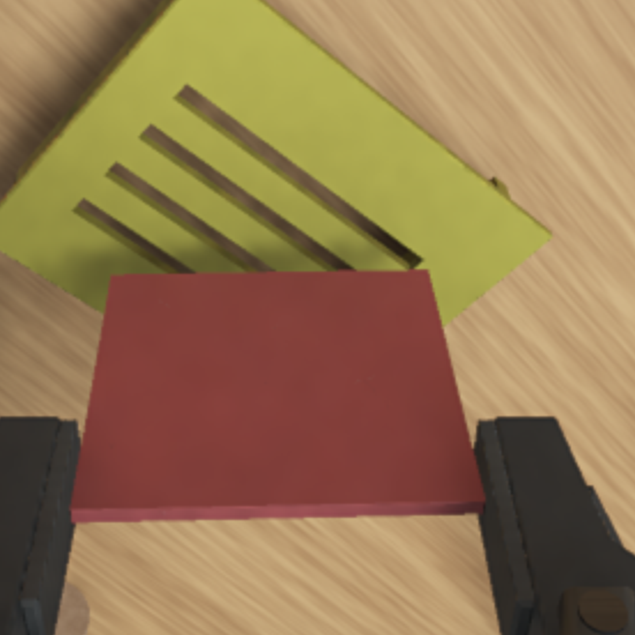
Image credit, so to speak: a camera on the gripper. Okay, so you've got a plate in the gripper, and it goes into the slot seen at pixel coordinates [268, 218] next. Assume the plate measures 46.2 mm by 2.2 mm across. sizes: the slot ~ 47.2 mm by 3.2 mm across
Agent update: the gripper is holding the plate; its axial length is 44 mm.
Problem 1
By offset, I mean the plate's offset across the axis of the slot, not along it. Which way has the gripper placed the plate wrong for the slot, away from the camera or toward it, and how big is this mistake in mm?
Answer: Away from the camera, 3.7 mm.
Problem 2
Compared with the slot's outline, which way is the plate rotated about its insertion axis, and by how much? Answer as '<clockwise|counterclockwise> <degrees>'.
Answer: counterclockwise 41
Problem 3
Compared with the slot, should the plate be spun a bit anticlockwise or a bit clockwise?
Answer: clockwise
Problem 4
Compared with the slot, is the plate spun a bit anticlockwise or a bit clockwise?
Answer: anticlockwise
